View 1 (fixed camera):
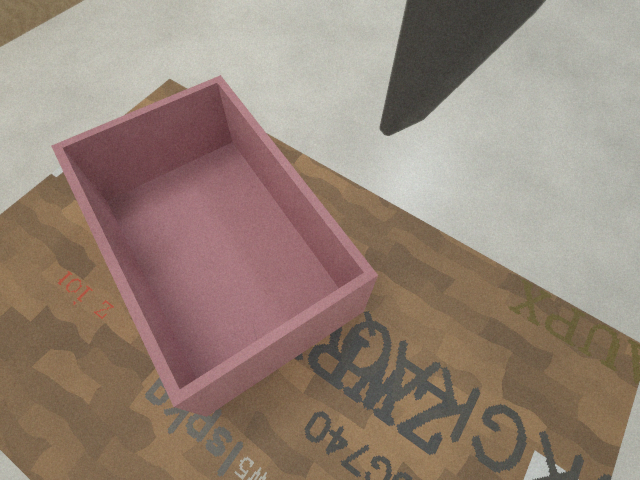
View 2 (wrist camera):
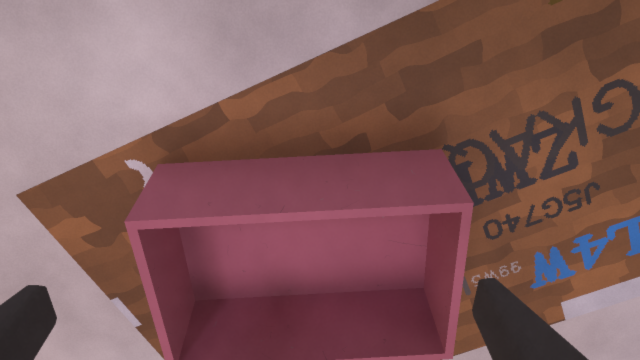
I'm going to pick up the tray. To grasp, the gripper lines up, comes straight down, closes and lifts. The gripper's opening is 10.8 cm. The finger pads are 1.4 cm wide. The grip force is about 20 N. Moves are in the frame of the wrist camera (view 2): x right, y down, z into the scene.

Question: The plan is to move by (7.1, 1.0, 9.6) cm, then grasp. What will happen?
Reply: It's held firmly, and lifts cleanly.

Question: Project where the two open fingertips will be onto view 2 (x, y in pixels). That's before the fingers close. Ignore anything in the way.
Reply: (326, 271) and (560, 267)

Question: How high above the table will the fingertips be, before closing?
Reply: 3.3 cm
